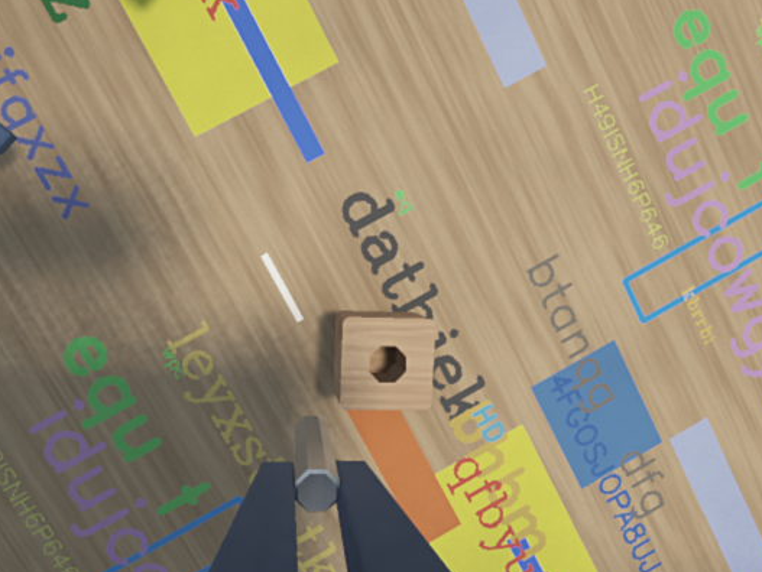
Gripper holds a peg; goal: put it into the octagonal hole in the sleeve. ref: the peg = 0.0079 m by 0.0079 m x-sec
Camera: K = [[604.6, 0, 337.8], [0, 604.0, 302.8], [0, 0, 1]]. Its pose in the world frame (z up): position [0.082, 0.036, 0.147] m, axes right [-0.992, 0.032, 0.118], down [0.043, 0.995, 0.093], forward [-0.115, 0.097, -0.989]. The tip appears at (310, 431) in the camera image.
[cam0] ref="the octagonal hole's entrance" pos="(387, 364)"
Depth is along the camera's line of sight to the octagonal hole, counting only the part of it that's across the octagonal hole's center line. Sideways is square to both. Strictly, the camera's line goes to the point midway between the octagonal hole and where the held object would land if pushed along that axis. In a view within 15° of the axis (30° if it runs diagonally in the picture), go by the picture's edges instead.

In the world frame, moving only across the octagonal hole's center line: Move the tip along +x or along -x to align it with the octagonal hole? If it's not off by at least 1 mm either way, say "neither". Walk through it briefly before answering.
Move right ≈ 23.8 mm, along [-0.89, -0.45, 0.00]
Move farther from the camera ≈ -3.5 mm, along [-0.45, 0.89, 0.00]
x: 23.8 × -0.89 + -3.5 × -0.45 = -19.6 mm
=> -x

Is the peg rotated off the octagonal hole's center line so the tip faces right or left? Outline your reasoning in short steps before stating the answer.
Tip at (310, 431)
30 mm back along its center line: (316, 481)
If it were straight, that would be at (322, 481)
The difference has a component of 6.0 px left
At about 5.47 px/mm, that's 6.0 / 5.47 = 1.1 mm
Its tail end leans asin(1.1 / 30) = 2° that way, so its tip points right
=> Right

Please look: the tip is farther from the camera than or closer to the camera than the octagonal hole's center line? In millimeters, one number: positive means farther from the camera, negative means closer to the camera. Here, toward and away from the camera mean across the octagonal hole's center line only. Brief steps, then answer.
Tip at (310, 431), octagonal hole at (387, 364)
Gap along the axis ≈ 5.2 mm
Pushed straight in, it lands at (309, 425)
Its miss has a component of 14.2 px farther from the camera
Scale that way ≈ 4.0 px/mm
Offset = 14.2 / 4.0 = 3.6 mm
=> 3.6

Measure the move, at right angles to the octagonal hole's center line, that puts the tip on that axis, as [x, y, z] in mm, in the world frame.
[-19.7, -13.9, 0.0]

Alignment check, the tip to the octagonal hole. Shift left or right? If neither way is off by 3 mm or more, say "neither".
Right

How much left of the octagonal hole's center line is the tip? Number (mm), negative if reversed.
23.8

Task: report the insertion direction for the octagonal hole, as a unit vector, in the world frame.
[0.00, 0.00, -1.00]

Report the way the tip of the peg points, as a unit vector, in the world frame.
[-0.04, 0.00, -1.00]
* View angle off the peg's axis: 18 degrees
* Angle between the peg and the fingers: 2 degrees
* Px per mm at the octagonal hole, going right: 4.1
